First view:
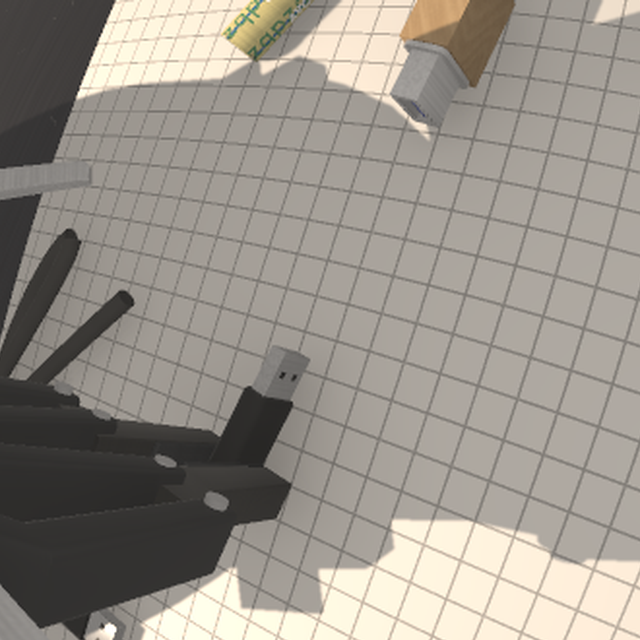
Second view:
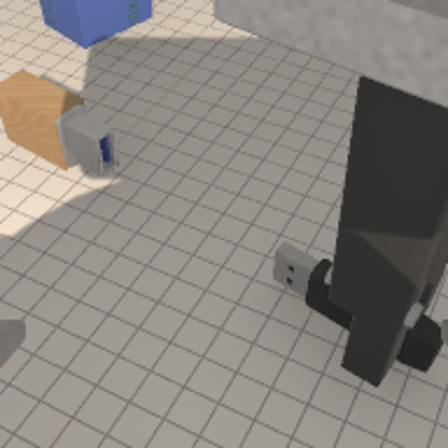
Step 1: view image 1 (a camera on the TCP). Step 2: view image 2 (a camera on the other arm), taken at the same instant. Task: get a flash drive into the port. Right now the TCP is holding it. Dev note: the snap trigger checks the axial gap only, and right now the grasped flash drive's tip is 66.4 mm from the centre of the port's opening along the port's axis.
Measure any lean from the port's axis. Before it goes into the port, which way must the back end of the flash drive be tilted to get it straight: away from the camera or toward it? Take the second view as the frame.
The back end must be tilted 2° away from the camera.
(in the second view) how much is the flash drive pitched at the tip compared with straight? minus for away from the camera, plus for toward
-2°
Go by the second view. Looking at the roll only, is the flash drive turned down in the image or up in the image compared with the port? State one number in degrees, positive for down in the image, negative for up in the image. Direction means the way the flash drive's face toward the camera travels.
0
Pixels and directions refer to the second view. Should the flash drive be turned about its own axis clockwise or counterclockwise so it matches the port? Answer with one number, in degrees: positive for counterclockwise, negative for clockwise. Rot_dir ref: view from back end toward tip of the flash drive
0
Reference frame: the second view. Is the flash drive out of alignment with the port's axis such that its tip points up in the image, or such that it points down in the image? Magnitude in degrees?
Up, 2°
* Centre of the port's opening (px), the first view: (414, 111)
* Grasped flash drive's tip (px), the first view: (292, 352)
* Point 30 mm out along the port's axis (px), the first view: (363, 219)
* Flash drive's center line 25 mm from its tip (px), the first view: (248, 439)
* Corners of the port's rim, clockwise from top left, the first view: (396, 97), (413, 101), (432, 124), (416, 119)
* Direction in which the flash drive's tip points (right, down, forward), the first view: [0.46, -0.86, -0.23]
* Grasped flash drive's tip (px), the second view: (278, 259)
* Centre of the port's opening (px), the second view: (107, 152)
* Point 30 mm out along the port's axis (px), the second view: (182, 191)
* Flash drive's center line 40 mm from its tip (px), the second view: (408, 336)
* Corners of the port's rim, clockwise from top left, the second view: (99, 140), (110, 132), (115, 163), (105, 171)
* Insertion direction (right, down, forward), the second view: [-0.81, -0.45, 0.36]
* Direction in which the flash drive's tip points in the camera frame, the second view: [-0.78, -0.48, 0.39]
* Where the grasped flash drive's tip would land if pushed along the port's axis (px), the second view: (99, 165)
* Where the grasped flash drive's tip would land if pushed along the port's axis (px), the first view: (405, 111)
